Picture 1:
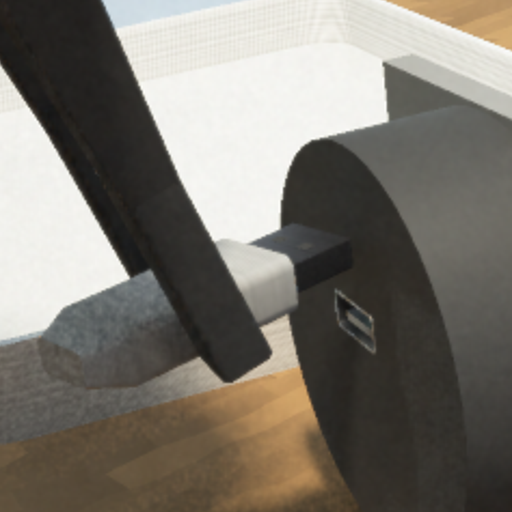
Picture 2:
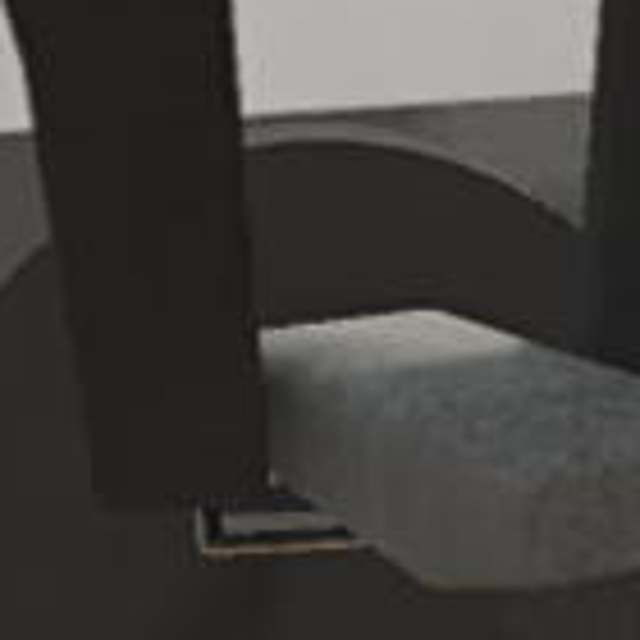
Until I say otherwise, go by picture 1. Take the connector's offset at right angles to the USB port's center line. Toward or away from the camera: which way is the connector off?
Toward the camera

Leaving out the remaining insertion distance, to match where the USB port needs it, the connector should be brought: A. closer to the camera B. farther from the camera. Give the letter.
B

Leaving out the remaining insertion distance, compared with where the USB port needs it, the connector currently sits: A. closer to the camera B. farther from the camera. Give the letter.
A

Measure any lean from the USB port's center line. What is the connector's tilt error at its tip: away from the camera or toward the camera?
The tip is off by 19° away from the camera.

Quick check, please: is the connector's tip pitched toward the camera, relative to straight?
No

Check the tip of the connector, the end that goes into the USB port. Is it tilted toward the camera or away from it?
Away from it

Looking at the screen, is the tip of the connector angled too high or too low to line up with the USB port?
Too high

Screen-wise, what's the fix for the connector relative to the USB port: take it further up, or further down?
Take it further down on the screen.
